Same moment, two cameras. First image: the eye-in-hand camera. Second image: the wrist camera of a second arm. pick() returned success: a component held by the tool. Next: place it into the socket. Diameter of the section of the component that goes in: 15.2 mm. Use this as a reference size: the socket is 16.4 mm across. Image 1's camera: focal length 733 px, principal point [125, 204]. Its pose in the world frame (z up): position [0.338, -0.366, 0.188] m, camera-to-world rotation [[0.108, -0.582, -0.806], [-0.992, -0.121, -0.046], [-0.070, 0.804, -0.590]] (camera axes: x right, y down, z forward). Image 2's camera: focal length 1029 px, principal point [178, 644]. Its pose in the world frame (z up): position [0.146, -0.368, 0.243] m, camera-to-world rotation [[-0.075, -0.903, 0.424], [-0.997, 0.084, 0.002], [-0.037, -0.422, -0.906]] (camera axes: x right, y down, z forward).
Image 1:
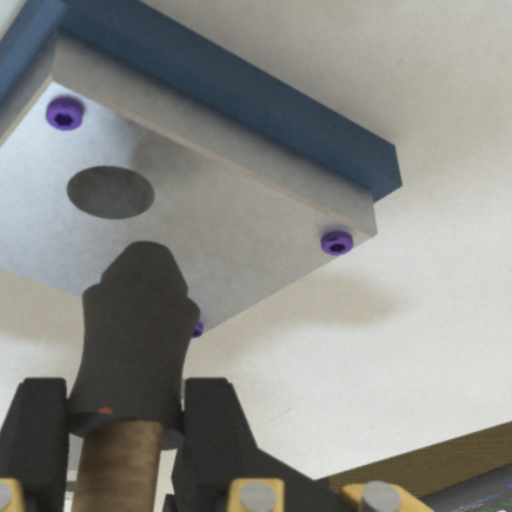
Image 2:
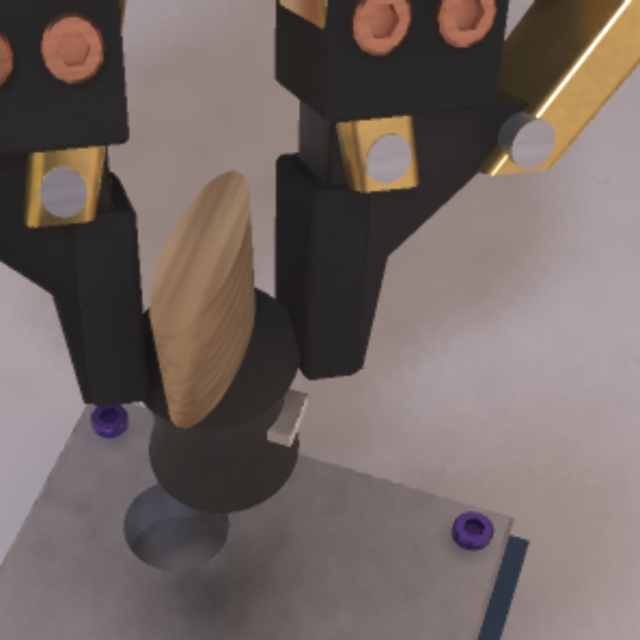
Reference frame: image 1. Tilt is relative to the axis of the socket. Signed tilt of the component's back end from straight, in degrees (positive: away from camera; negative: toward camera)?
+5°

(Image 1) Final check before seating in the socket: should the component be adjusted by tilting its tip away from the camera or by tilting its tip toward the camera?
It should be adjusted by tilting its tip 5° away from the camera.

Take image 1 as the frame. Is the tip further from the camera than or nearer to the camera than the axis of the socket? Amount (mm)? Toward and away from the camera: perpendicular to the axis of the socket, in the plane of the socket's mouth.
1 mm further

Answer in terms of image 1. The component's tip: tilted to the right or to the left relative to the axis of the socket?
Right

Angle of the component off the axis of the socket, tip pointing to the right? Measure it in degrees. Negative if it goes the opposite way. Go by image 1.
4
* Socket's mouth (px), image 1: [110, 193]
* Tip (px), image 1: [149, 252]
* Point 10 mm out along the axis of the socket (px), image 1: [105, 238]
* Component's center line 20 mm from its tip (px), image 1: [132, 360]
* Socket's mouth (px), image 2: [176, 525]
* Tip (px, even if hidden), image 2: [227, 483]
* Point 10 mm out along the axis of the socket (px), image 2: [173, 489]
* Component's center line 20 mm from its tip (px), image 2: [219, 408]
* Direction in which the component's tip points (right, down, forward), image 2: [0.10, 0.33, 0.94]
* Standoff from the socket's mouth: 11 mm
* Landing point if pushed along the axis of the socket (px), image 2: [227, 524]
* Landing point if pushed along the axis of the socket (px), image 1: [152, 201]

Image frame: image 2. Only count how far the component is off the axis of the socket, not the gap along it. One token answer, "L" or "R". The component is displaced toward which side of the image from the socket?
R

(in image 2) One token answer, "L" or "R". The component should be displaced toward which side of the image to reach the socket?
L
